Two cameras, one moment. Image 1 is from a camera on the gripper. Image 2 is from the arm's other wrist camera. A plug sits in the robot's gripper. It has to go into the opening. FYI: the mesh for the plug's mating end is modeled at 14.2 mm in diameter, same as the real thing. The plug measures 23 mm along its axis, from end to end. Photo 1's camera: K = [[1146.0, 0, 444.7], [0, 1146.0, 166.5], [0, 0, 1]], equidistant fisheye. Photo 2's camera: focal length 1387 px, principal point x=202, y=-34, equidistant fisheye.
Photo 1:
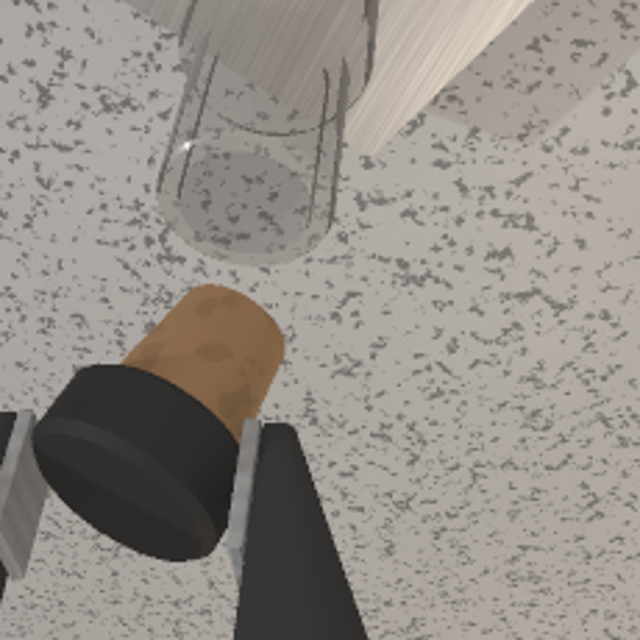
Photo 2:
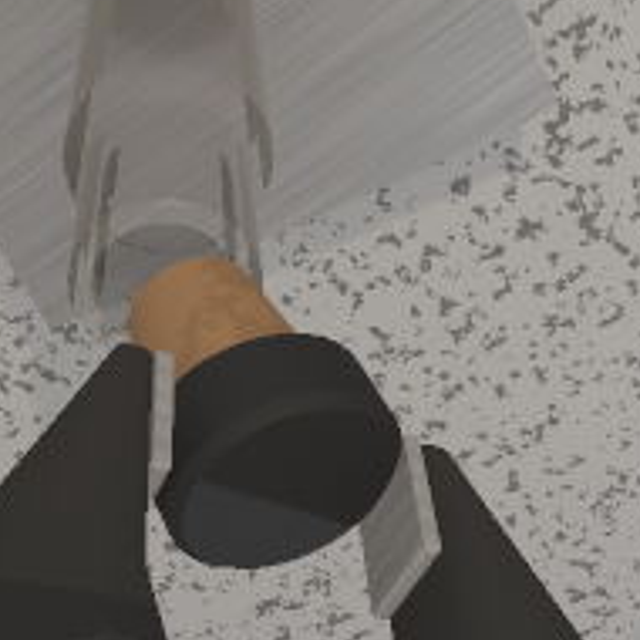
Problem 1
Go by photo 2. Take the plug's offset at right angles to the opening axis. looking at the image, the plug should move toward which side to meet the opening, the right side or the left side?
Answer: the left side
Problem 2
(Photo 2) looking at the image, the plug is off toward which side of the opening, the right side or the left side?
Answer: the right side
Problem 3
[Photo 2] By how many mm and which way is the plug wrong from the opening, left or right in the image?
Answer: 2.5 mm right
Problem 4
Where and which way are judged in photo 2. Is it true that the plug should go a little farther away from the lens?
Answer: Yes
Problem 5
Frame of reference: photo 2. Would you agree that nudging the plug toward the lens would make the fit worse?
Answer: Yes
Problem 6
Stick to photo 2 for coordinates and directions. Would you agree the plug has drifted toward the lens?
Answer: Yes
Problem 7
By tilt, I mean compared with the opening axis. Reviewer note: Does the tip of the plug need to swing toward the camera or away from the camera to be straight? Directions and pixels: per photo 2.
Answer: The tip needs to swing 9° away from the camera.
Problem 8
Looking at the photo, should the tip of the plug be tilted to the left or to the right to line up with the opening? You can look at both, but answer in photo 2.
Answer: To the right.
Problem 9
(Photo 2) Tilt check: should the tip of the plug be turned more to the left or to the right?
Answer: right
